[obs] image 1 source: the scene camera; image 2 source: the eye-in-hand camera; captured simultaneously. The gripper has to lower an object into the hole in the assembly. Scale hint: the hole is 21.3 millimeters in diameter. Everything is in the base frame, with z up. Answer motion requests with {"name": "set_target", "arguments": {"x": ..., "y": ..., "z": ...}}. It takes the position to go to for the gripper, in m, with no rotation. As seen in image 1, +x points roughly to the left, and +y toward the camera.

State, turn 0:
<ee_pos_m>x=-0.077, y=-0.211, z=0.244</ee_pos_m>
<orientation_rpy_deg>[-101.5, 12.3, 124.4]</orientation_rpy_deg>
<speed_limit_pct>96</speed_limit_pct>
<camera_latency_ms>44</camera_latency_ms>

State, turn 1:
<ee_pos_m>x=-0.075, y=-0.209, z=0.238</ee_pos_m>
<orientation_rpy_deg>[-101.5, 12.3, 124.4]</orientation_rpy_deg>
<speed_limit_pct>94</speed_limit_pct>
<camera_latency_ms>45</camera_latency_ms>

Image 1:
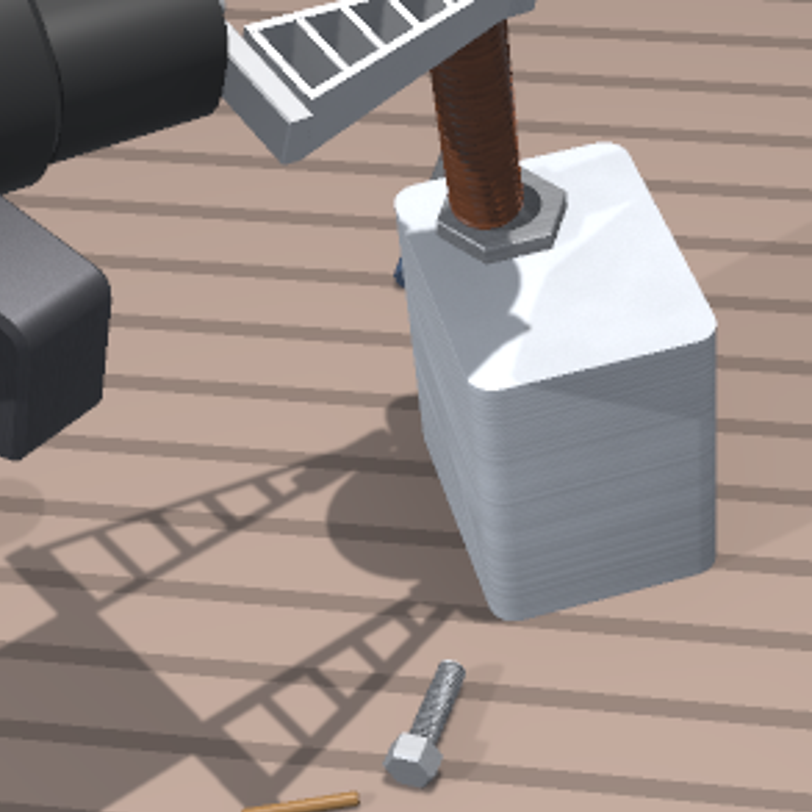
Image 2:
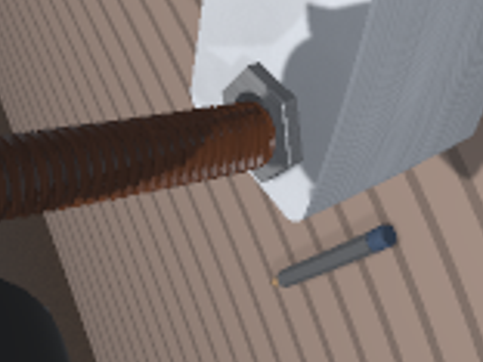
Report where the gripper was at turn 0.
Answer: x=-0.077, y=-0.211, z=0.244

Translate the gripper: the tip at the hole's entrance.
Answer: {"name": "set_target", "arguments": {"x": -0.079, "y": -0.211, "z": 0.234}}
